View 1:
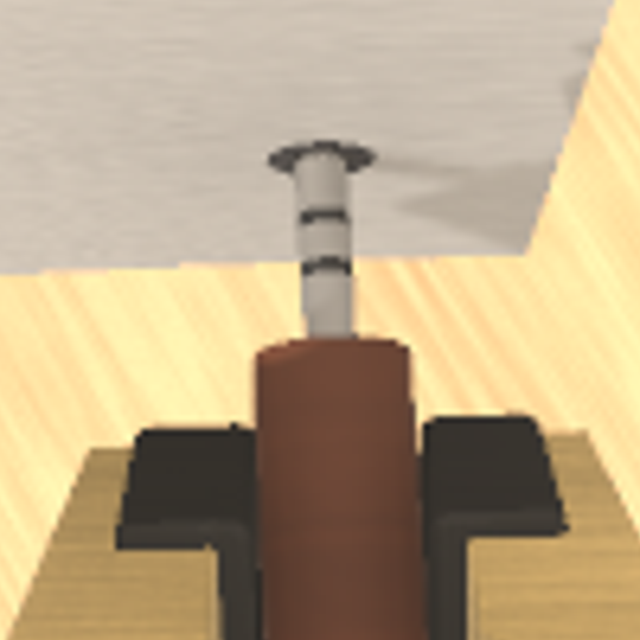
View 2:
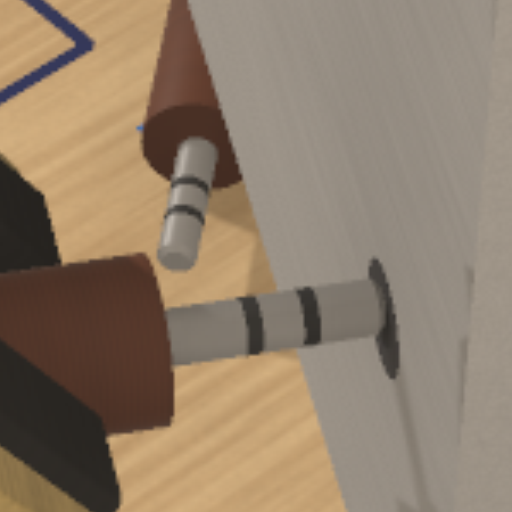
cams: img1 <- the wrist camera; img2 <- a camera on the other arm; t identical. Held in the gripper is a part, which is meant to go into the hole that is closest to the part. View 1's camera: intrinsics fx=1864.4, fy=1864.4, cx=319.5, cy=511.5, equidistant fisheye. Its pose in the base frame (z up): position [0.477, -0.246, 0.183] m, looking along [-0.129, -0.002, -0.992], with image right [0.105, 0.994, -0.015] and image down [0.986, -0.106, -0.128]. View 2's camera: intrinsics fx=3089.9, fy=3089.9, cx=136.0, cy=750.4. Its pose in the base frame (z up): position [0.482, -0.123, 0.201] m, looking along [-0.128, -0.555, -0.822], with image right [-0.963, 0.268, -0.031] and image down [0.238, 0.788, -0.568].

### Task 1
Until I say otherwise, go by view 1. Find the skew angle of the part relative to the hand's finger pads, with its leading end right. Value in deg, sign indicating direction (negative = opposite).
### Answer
-1

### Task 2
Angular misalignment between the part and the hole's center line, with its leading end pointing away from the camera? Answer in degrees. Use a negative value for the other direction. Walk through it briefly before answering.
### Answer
If it were straight, the part would be seen about 72° from end-on
It's seen about 69° from end-on
Its tail end leans 72 - 69 = 3° towards the camera, so its leading end points away from the camera
So: +3

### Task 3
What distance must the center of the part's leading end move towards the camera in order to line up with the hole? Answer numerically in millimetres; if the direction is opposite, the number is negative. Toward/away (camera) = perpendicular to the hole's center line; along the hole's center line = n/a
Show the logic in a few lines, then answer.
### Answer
View 1: leading end at (320, 157), hole at (321, 159)
View 2: leading end at (380, 305), hole at (383, 318)
Let g be the gap along the axis, d the offset away from view 1's camera, and s the offset to the right in view 1
s ≈ -0.1 mm
In view 1 it looks -0.1 mm out along the axis: 0.95 g + 0.31 d = -0.1
In view 2 it looks -0.8 mm across the axis (down is positive): 0.66 d + 0.75 s = -0.8
Solving: g = 0.3 mm, d = -1.1 mm
So: -1.1

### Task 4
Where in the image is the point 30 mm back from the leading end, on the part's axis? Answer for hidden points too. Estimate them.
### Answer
(344, 600)

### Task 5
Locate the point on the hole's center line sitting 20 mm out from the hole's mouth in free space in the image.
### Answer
(331, 449)

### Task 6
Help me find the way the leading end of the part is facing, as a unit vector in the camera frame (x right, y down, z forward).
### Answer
[-0.05, -0.98, 0.18]

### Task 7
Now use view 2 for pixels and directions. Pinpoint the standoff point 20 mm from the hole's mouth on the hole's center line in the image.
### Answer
(60, 374)

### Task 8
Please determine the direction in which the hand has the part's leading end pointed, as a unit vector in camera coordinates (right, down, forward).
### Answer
[0.98, -0.17, 0.14]

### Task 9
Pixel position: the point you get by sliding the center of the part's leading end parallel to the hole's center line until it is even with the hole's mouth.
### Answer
(384, 305)

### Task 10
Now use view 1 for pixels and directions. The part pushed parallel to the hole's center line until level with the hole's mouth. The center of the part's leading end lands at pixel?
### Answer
(320, 154)

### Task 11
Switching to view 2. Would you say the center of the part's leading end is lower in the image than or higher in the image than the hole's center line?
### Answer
higher

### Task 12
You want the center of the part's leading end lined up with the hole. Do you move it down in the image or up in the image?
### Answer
down
